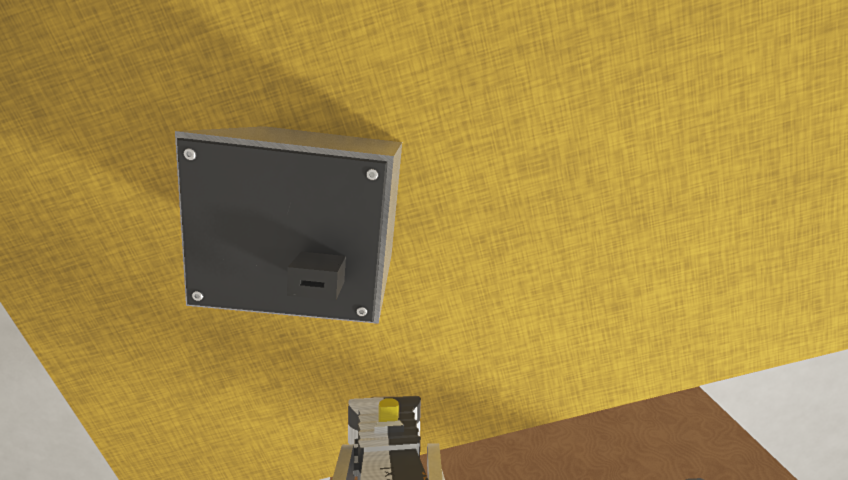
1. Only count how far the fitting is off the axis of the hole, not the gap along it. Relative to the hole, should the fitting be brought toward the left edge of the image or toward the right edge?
It should be brought toward the left edge.
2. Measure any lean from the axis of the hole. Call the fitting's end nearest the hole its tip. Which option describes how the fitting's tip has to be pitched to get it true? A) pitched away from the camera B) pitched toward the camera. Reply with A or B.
B
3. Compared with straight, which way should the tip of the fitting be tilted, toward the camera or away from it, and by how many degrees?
Toward the camera, 10°
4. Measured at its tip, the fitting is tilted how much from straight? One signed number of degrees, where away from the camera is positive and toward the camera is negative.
+10°
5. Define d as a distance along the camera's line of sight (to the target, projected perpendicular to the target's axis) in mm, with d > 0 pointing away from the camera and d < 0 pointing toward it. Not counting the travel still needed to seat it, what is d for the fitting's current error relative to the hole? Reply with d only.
26
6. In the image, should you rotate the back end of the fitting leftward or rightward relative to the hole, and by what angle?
Leftward, 5°
